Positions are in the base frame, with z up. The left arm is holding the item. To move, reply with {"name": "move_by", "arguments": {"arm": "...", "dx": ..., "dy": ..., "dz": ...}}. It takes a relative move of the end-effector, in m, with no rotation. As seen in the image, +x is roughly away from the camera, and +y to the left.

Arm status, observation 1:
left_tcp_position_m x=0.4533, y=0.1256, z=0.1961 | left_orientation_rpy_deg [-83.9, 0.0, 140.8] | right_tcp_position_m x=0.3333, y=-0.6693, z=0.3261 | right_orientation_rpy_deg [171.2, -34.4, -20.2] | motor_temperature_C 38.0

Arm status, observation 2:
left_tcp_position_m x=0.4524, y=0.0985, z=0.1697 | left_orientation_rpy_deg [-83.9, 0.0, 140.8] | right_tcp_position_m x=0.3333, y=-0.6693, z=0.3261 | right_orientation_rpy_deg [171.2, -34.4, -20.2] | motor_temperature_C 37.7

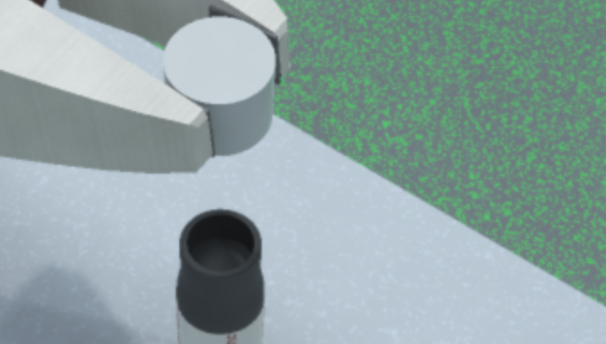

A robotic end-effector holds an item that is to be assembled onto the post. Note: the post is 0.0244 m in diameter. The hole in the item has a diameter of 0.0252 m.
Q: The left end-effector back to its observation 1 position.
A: {"name": "move_by", "arguments": {"arm": "left", "dx": 0.0009, "dy": 0.0271, "dz": 0.0264}}

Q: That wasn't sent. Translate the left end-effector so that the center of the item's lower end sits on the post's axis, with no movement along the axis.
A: {"name": "move_by", "arguments": {"arm": "left", "dx": -0.0008, "dy": -0.0005, "dz": 0.0000}}

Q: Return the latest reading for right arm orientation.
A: [171.2, -34.4, -20.2]
